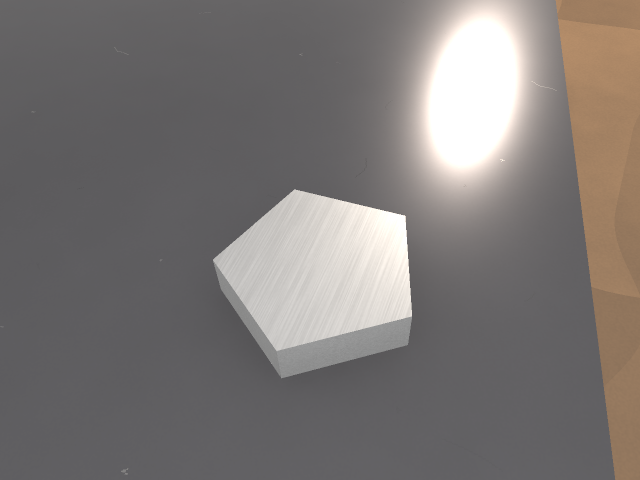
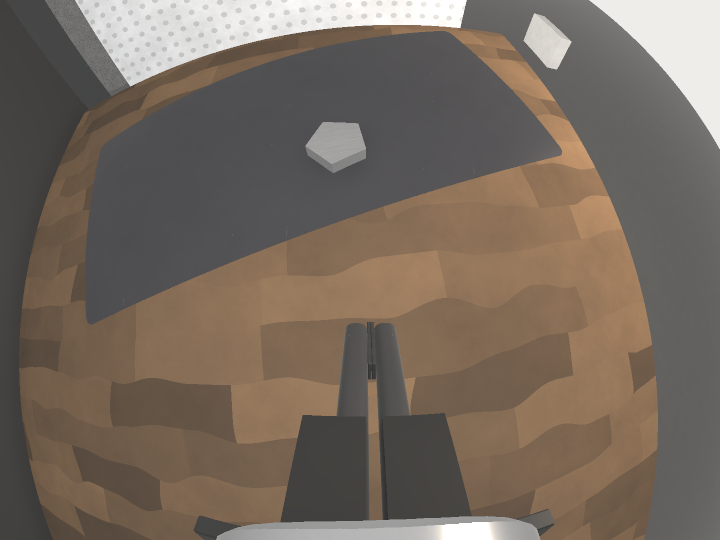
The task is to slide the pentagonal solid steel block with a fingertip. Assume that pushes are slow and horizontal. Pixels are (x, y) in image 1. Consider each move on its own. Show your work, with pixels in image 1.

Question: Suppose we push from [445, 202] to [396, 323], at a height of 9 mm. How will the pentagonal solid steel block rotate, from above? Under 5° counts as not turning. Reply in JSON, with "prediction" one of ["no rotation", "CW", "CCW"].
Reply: Center of mass: [320, 276]
Looking along the push, its line passes 27 mm left of the center of mass.
Pushing on the left turns it clockwise.
Answer: {"prediction": "CW"}

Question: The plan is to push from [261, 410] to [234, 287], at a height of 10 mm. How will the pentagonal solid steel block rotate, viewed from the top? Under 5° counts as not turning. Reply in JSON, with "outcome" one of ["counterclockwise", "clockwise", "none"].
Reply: Center of mass: [320, 276]
Looking along the push, its line passes 26 mm left of the center of mass.
Pushing on the left turns it clockwise.
Answer: {"outcome": "clockwise"}
